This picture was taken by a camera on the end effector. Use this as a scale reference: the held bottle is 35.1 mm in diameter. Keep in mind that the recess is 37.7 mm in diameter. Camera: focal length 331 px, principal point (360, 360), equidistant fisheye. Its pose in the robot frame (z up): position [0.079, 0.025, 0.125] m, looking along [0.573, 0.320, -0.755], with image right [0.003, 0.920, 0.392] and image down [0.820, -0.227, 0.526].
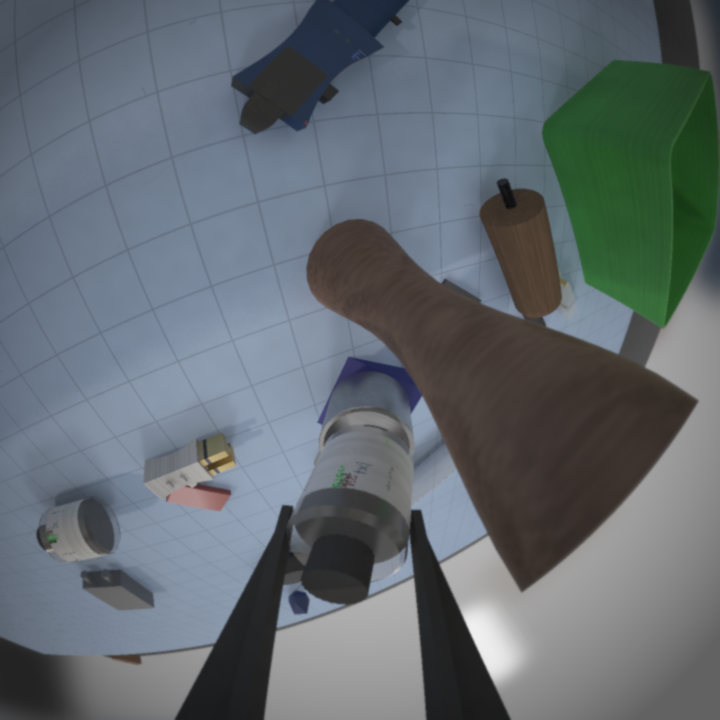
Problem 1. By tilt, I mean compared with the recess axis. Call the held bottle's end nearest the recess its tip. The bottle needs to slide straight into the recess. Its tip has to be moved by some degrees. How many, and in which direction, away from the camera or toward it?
3 degrees, toward the camera.

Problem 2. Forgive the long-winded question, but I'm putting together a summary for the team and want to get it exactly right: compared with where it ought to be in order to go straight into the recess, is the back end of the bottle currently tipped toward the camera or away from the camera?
Toward

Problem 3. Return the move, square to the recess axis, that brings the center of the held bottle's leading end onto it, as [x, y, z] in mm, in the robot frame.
[5.8, -1.6, 0.7]

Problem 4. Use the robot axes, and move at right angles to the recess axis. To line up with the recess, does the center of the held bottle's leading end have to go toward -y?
Yes

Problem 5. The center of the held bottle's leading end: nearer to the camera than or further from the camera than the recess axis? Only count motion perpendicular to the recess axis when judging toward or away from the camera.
Nearer

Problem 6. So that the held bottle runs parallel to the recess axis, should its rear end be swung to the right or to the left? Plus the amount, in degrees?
6° right

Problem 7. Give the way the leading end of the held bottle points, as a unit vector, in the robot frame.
[0.27, 0.52, -0.81]
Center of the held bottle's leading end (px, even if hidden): (367, 460)
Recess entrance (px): (366, 448)
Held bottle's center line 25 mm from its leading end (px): (356, 505)
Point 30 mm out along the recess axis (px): (362, 497)
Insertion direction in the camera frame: [0.06, -0.38, 0.92]
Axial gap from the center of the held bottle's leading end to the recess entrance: 0.0158 m
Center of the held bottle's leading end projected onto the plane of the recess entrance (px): (369, 437)
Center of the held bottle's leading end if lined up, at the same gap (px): (364, 472)
